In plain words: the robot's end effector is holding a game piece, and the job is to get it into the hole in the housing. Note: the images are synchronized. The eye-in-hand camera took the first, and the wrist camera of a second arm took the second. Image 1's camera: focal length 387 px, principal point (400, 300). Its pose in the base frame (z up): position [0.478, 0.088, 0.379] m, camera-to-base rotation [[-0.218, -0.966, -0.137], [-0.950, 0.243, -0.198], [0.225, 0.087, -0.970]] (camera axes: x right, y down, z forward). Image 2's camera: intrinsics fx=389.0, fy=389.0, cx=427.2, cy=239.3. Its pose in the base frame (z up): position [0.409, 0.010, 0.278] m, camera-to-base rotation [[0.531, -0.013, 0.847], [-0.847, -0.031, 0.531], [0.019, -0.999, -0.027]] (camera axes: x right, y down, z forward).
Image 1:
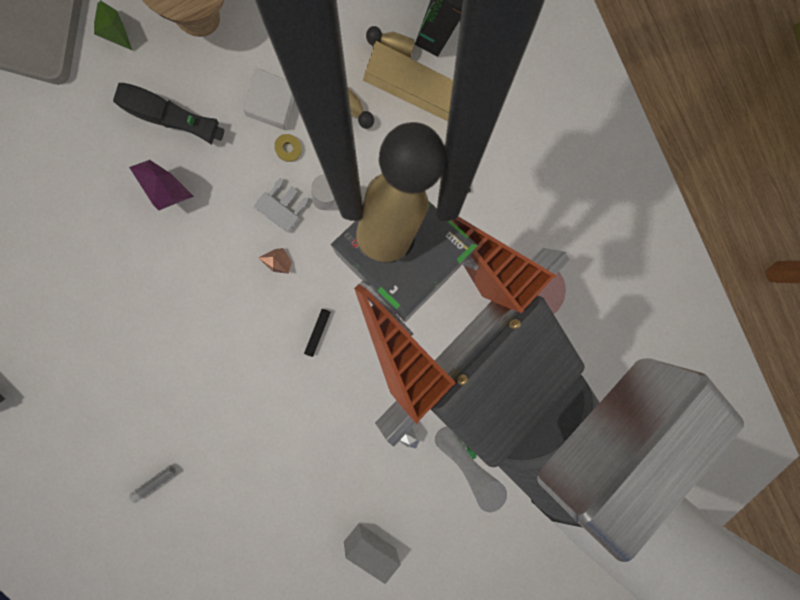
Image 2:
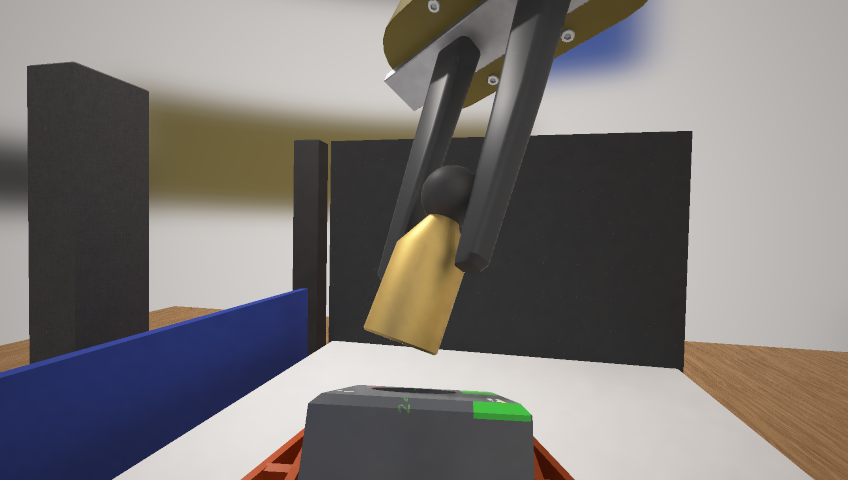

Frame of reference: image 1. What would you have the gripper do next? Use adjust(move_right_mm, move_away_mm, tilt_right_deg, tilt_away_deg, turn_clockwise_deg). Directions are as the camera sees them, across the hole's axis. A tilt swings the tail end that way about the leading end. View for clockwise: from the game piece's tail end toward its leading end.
adjust(1.8, 3.9, -14, -9, 0)
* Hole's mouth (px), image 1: (388, 236)
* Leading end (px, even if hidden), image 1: (383, 238)
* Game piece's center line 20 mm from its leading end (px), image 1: (396, 203)
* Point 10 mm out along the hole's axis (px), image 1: (387, 226)
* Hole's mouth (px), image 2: (413, 390)
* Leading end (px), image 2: (399, 342)
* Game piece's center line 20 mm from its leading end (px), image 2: (428, 263)
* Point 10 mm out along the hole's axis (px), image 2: (416, 345)
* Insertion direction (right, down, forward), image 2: [-0.05, 0.95, -0.31]
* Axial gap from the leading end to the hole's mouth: 10 mm
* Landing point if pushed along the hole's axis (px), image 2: (396, 389)
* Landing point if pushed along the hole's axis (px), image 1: (384, 247)

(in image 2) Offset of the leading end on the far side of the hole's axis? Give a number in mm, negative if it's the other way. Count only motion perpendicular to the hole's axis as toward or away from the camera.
-2
